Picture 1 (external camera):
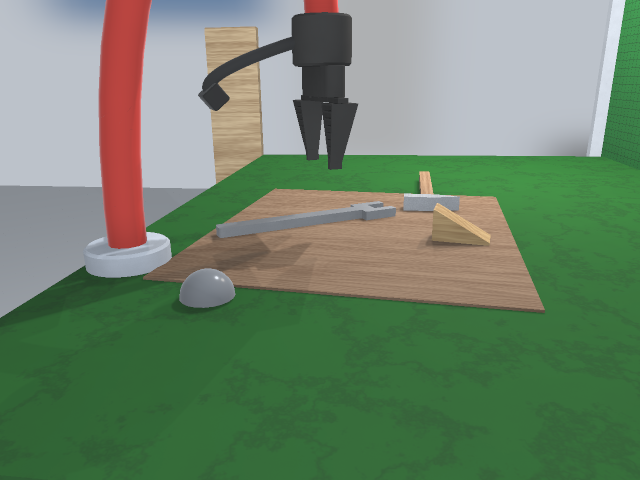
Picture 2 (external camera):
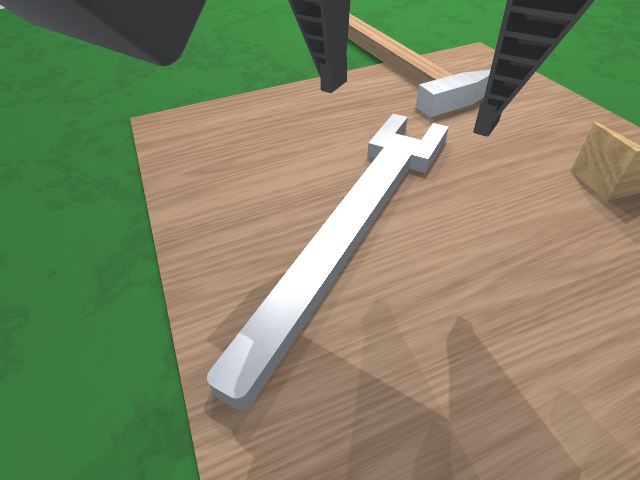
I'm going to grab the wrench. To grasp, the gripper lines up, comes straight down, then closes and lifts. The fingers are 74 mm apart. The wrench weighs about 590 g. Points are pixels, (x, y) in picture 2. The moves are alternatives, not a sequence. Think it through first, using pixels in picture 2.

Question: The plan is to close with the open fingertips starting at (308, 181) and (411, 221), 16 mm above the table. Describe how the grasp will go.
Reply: Way in: clear.
Between the pads: nothing. They close 4 mm short of it.
Answer: The fingers miss it, and close on air.

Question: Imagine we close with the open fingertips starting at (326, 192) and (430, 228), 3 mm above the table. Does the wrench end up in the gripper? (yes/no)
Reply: Way in: clear.
The fingers overlap it by 9 mm from their tips.
Width at the pads: 21 mm
Once gripped, the pads press on it head-on.
Weight: about 590 g
Center of mass: (358, 211), 10 mm horizontally from the middle of where it's gripped
The pads can hold that.
Answer: yes
